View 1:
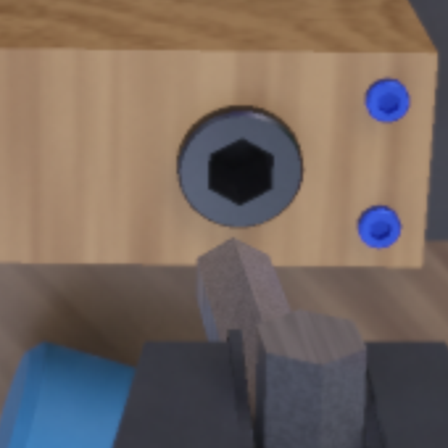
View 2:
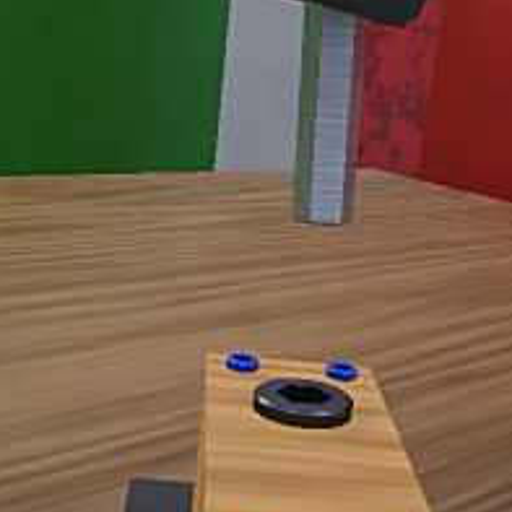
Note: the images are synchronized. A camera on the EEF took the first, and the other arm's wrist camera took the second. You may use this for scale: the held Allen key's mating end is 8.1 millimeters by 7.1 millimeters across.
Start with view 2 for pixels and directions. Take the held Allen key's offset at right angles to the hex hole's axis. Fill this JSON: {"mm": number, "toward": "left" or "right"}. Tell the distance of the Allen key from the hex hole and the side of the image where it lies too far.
{"mm": 1, "toward": "left"}

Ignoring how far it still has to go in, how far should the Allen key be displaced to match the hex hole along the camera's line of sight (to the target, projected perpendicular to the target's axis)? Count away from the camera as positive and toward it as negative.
+3 mm

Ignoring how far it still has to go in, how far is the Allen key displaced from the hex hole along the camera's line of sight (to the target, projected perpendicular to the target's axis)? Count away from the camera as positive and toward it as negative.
-3 mm

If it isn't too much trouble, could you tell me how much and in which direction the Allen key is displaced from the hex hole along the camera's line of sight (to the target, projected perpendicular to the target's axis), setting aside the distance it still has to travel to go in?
3 mm toward the camera

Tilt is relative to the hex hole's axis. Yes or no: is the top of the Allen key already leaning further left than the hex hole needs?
yes

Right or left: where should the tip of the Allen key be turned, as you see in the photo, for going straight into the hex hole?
left

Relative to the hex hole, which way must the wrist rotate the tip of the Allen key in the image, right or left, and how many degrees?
Left, 3 degrees

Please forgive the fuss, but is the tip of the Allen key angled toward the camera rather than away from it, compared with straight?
Yes
